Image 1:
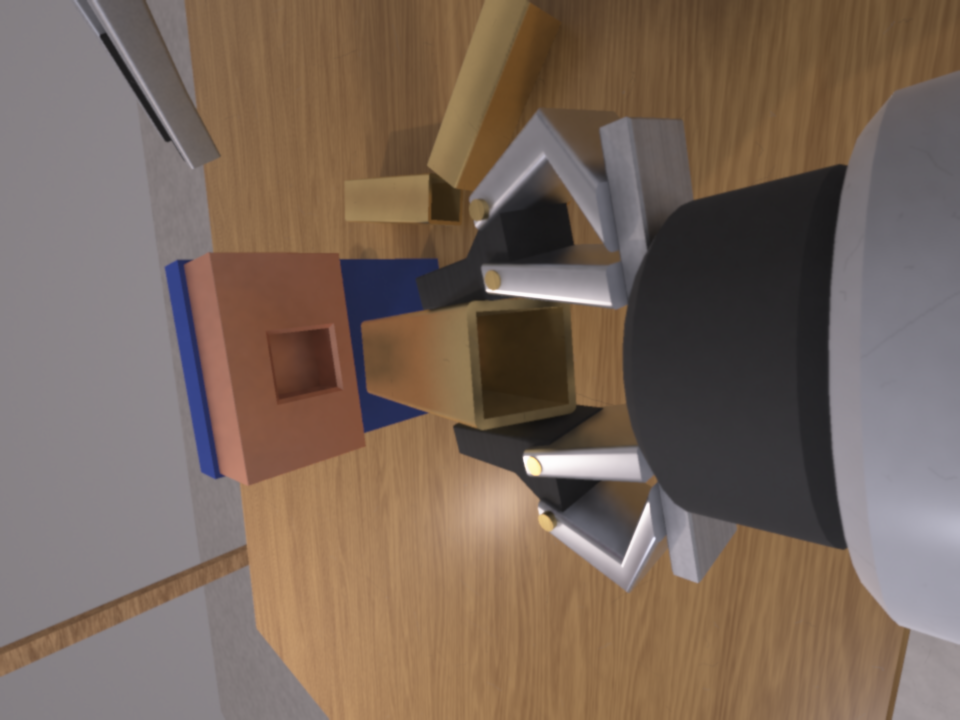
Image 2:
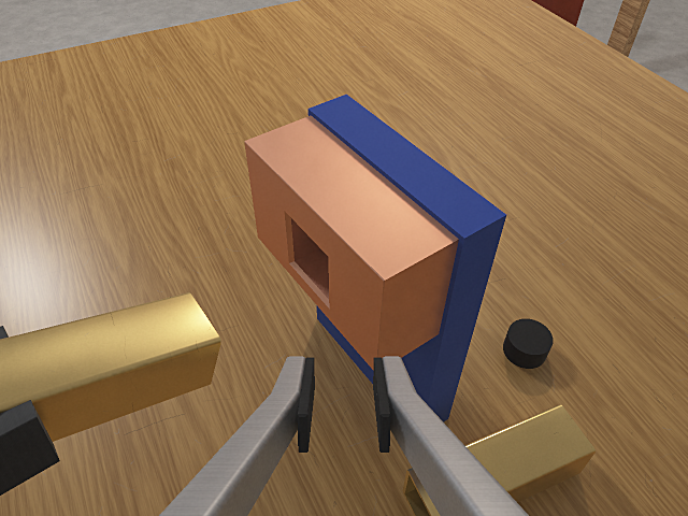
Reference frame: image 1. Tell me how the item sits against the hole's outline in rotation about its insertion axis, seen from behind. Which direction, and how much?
Clockwise, 3 degrees

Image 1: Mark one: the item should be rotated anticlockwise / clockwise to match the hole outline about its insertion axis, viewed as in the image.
anticlockwise

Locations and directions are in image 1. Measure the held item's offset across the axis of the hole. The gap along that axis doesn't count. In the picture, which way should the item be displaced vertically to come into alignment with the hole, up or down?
Down

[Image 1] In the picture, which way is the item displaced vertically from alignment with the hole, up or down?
Up

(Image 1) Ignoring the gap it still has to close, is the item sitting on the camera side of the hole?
No

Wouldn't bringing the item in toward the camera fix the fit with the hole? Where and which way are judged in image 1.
Yes

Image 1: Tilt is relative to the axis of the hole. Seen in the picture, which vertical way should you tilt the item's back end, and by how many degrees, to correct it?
Up, 2°

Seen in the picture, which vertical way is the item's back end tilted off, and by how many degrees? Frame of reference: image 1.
Down, 2°

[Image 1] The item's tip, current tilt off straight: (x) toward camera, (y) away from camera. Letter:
y

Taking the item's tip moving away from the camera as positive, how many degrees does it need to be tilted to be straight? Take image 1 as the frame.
-18°

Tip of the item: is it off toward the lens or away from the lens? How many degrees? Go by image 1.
Away from the lens, 18°

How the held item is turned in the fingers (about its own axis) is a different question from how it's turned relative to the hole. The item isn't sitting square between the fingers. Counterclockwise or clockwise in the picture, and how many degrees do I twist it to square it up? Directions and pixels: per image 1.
Counterclockwise, 11°

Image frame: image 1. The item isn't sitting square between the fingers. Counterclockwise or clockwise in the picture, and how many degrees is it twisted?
Clockwise, 11°

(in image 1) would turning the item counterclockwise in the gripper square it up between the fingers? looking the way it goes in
yes
